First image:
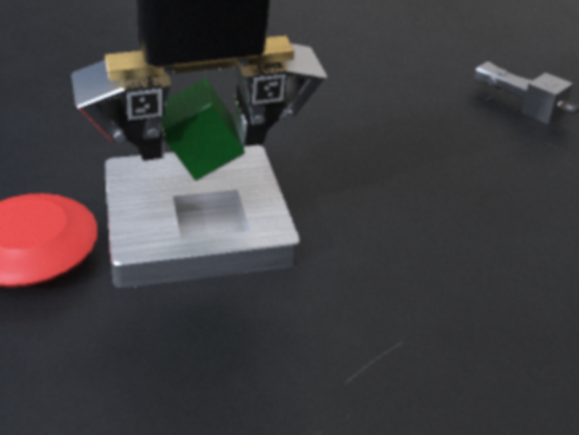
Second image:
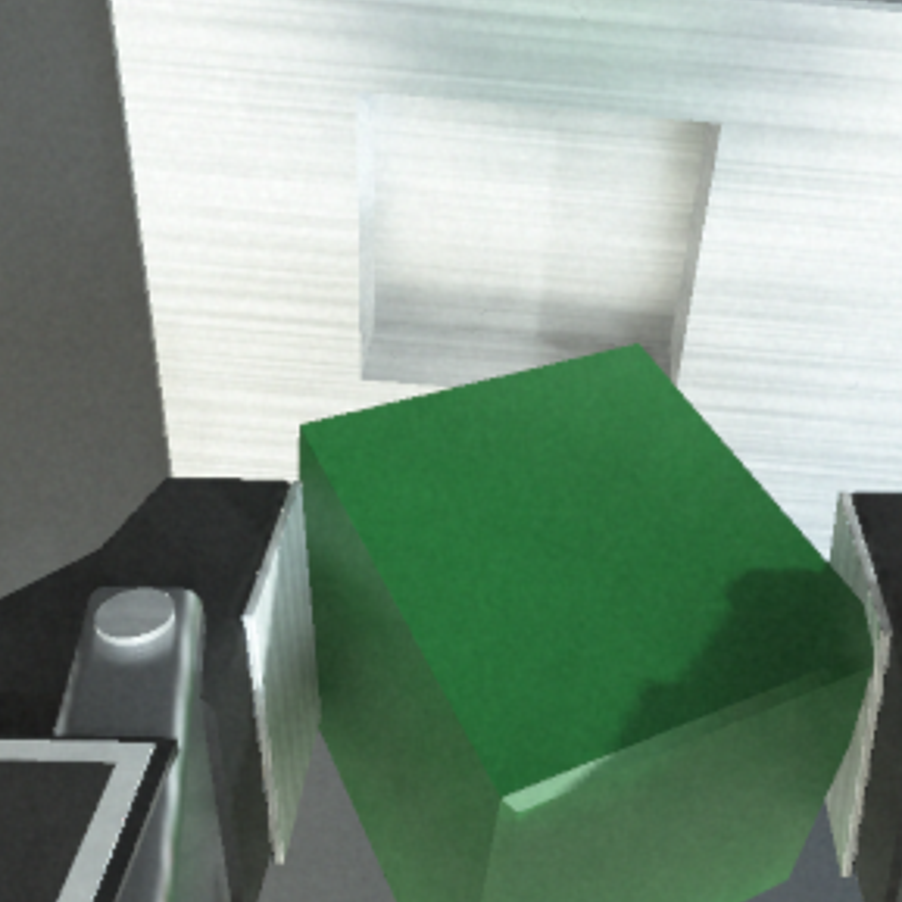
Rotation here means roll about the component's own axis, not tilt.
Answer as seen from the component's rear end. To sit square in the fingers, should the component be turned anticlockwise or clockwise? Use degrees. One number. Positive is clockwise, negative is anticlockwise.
-8
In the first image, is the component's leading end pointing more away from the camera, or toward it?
Away
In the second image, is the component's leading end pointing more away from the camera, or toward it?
Away
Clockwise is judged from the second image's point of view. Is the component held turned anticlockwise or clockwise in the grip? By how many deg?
Clockwise, 8 degrees
